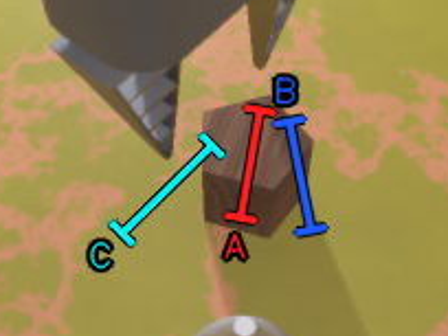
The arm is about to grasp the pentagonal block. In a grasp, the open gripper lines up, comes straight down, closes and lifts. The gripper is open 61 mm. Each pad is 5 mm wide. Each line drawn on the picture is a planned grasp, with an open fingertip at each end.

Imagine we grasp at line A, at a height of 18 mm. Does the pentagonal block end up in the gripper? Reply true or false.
true
